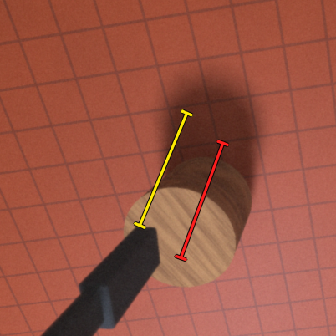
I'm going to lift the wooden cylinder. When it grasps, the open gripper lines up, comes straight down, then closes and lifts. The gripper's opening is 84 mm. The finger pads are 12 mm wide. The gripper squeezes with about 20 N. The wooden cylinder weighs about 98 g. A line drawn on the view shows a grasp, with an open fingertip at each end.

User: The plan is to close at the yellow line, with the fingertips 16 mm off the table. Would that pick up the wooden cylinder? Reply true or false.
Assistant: false
